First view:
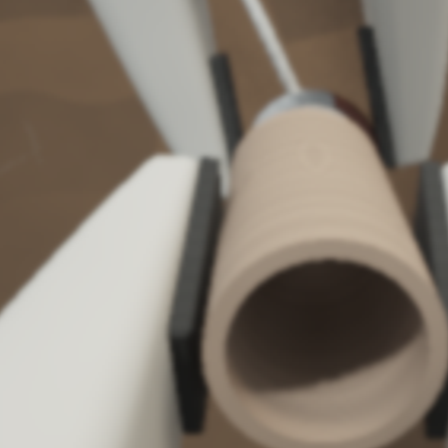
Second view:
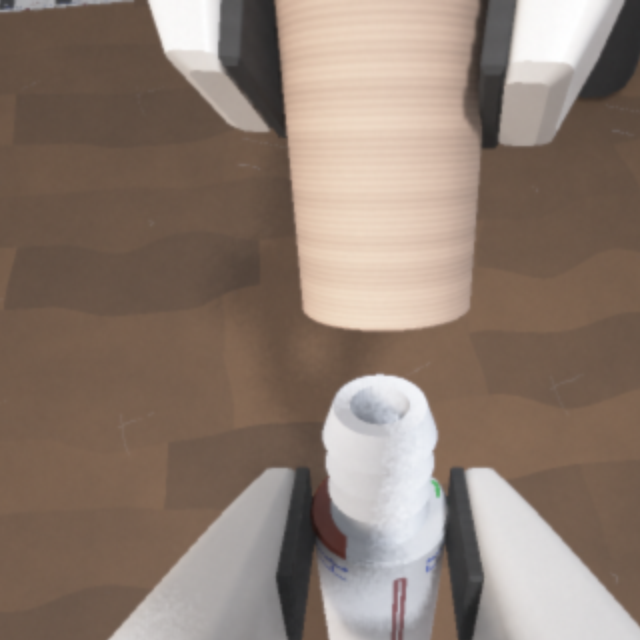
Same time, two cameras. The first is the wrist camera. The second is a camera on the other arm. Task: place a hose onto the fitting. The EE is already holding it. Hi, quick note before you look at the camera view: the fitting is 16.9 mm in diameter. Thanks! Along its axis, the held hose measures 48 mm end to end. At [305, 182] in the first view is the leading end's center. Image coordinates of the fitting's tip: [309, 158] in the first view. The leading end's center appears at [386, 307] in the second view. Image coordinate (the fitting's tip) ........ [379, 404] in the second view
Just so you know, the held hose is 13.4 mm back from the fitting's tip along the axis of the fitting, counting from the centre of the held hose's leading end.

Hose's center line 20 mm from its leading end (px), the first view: [312, 234]
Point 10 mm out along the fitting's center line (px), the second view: [379, 343]
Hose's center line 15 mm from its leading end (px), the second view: [384, 169]
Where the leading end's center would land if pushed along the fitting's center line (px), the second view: [385, 390]
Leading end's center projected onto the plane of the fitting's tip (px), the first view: [308, 179]
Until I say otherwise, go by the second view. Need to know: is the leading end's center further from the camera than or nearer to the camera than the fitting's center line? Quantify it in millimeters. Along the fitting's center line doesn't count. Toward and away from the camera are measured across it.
3.0 mm further
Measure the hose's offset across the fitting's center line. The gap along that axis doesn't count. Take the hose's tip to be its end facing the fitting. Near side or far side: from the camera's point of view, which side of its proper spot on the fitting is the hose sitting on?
Far side
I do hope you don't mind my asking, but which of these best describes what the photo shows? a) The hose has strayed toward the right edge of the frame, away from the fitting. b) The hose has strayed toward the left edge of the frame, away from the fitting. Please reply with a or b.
a
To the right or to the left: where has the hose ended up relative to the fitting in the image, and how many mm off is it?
To the right, 0.8 mm
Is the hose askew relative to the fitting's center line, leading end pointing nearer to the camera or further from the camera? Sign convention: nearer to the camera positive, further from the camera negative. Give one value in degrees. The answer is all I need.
15.9
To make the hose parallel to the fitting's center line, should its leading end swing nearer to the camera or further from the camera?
Further
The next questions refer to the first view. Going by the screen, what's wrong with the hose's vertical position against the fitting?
It's low
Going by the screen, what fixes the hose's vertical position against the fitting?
Bring it higher
